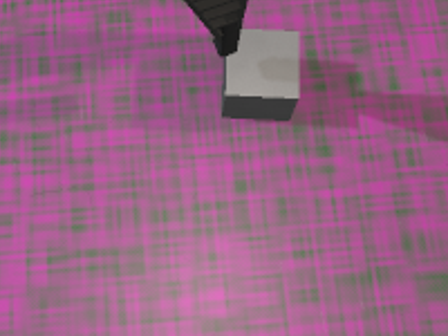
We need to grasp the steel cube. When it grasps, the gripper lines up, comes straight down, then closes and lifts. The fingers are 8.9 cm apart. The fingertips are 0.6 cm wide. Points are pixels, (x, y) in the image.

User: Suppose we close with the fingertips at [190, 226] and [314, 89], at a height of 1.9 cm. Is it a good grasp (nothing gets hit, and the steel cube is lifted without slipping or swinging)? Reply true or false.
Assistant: false
